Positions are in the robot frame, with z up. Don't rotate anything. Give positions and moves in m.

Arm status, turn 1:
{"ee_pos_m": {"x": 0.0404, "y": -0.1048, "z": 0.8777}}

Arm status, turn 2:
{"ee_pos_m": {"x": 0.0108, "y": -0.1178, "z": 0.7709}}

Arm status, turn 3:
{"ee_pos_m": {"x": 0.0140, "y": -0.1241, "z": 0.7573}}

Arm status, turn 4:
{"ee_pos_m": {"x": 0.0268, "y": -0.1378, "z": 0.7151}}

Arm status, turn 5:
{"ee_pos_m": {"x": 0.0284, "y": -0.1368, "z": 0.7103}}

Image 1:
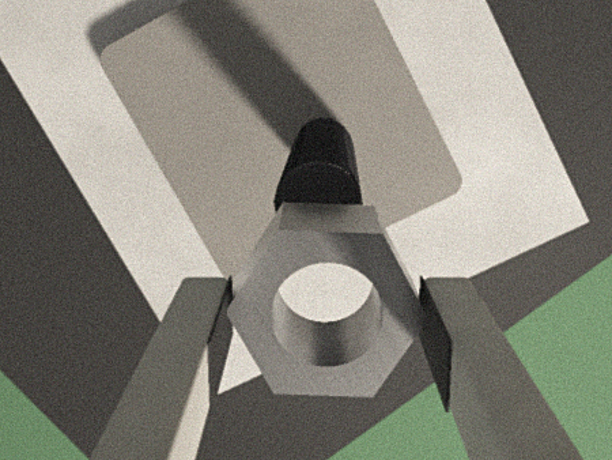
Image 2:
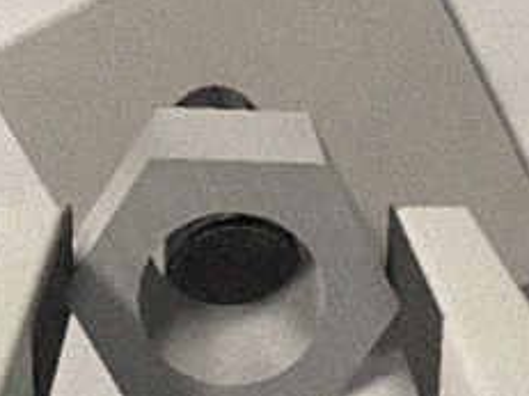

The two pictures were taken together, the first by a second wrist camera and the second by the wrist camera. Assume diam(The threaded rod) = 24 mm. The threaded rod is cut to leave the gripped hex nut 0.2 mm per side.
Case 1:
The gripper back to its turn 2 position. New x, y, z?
{"x": 0.0108, "y": -0.1178, "z": 0.7709}

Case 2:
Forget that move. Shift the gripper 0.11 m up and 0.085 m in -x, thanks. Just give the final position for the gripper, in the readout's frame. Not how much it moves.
{"x": -0.0566, "y": -0.1368, "z": 0.8203}
